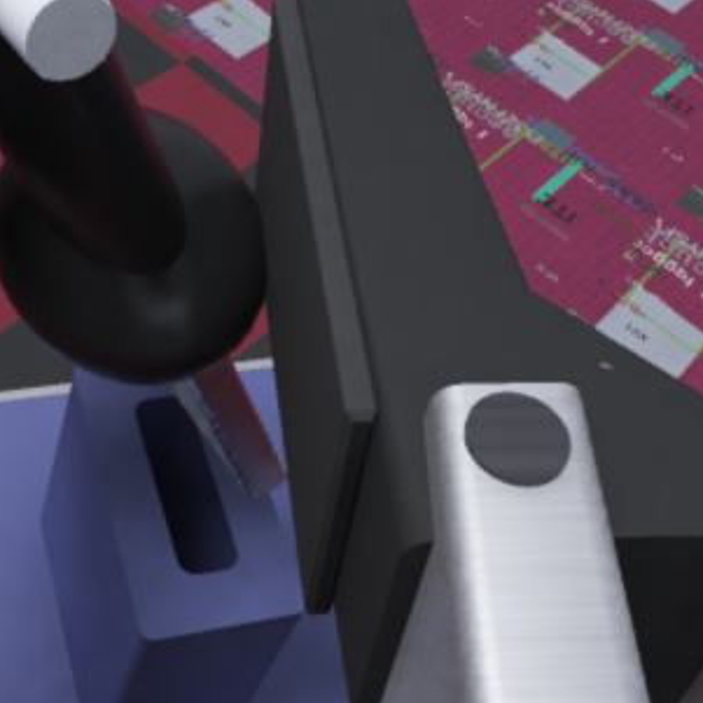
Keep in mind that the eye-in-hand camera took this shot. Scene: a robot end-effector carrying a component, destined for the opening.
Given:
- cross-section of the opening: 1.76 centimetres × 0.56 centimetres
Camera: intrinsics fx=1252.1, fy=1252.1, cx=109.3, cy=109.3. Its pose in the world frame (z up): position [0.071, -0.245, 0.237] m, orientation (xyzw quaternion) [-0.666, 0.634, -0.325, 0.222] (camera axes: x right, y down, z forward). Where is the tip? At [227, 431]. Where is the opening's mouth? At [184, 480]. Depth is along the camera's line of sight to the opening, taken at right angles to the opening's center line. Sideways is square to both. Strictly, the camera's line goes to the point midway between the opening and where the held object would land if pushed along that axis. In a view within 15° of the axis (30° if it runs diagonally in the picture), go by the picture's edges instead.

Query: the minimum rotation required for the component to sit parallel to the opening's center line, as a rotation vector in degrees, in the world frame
[28, -2, 0]

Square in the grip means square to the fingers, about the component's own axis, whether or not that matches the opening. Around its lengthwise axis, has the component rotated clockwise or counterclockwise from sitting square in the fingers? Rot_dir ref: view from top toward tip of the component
Counterclockwise

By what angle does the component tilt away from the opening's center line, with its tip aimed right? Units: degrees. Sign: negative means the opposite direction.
27

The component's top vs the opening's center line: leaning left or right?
Left

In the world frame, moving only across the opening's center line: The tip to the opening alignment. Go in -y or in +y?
+y

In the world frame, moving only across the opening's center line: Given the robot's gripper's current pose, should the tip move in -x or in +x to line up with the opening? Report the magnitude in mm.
-x, 3.2 mm

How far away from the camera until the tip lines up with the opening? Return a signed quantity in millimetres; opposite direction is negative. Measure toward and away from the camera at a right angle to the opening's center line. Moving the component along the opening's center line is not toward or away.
-4.3

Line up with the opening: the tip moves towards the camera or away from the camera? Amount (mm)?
Towards, 4.3 mm

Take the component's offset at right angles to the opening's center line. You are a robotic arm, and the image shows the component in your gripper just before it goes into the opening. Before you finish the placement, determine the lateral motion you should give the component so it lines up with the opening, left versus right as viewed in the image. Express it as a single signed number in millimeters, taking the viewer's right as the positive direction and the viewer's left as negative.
-2.0 mm

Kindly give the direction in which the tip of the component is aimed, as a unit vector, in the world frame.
[-0.03, -0.48, -0.88]

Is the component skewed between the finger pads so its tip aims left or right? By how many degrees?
Right, 19 deg

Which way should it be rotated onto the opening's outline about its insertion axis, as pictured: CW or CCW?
CW

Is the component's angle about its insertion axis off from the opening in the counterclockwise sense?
Yes.
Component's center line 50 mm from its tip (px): [16, 33]
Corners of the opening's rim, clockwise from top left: [131, 401], [186, 393], [242, 567], [181, 577]
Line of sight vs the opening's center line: 31 deg
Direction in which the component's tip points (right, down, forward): [0.34, 0.69, 0.64]
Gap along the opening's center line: 3.6 mm
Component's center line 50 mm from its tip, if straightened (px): [396, 15]
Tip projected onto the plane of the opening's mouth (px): [219, 451]
